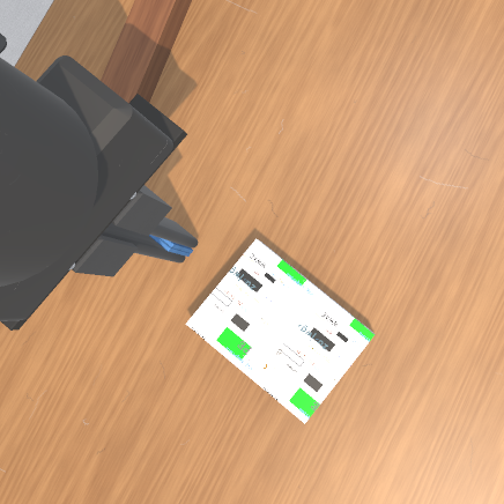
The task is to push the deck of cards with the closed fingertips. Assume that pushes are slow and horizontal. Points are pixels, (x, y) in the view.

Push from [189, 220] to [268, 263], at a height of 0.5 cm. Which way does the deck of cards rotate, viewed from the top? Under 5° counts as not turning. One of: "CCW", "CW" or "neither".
CW

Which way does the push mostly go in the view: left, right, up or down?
right
